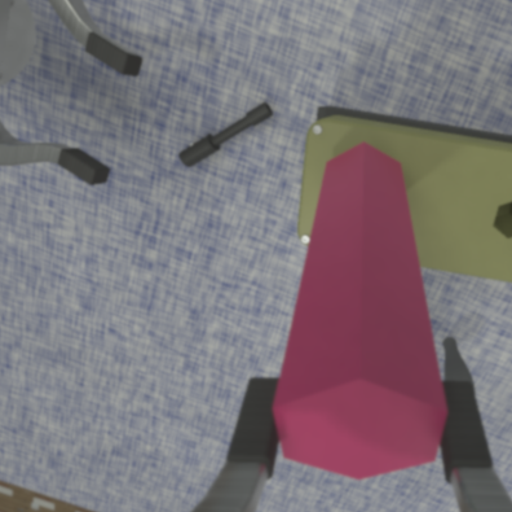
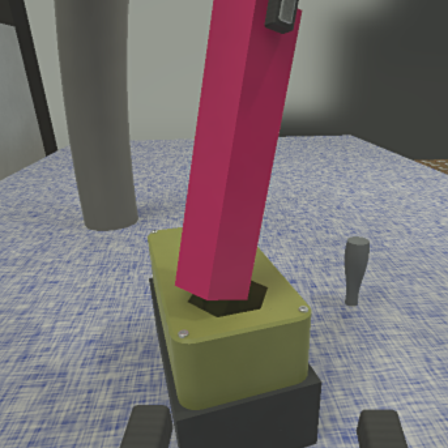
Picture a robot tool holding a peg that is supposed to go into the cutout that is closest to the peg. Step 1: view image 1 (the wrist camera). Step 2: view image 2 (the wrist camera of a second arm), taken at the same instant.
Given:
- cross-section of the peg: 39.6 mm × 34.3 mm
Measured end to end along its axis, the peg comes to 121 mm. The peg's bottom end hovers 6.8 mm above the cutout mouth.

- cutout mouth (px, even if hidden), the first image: (363, 193)
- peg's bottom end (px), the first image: (363, 181)
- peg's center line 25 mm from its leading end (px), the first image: (362, 208)
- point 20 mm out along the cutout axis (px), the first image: (360, 204)
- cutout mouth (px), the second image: (229, 294)
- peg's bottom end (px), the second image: (214, 285)
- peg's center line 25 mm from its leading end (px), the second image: (222, 236)
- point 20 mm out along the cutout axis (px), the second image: (227, 258)
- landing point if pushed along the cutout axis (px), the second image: (215, 297)
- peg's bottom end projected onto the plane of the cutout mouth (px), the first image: (364, 178)
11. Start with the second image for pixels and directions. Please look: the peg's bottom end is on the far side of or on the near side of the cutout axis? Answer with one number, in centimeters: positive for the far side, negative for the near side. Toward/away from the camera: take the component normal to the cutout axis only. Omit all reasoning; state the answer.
-0.23
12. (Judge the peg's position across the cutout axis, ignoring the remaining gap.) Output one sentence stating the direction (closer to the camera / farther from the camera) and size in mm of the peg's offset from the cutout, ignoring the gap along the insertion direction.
The peg is 2.3 mm closer to the camera.
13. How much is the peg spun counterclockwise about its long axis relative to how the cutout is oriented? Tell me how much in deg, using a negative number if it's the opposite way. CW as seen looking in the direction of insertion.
8
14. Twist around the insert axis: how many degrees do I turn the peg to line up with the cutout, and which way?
8°, clockwise
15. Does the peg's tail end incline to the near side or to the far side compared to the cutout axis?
far side
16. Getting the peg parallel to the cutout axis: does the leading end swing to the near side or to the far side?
far side
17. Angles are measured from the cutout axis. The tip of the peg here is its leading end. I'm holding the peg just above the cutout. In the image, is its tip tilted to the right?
No
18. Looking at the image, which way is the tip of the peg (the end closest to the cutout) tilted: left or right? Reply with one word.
left
